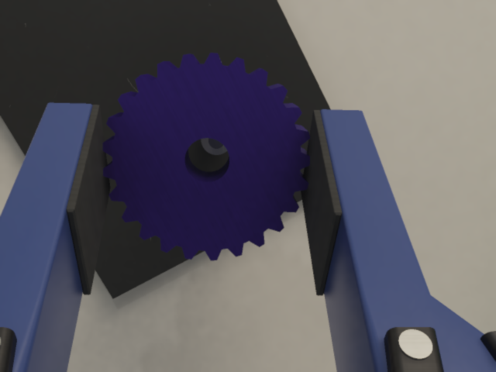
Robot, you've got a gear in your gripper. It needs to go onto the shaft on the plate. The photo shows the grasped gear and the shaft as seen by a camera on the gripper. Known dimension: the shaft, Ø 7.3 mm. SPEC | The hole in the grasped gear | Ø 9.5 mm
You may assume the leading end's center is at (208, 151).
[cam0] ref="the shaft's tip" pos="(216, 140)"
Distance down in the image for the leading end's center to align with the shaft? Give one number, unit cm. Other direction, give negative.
-0.25

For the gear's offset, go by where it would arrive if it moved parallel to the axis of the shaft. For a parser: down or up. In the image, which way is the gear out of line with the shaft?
down

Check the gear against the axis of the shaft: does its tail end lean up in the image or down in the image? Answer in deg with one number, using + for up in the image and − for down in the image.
-1

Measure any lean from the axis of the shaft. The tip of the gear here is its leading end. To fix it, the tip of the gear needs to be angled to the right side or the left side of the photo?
It needs to be angled to the left side.

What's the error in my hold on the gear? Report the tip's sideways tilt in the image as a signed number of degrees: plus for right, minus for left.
2°
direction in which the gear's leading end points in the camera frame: [-0.03, -0.20, 0.98]
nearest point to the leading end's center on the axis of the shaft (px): (216, 140)
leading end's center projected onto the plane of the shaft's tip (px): (208, 151)
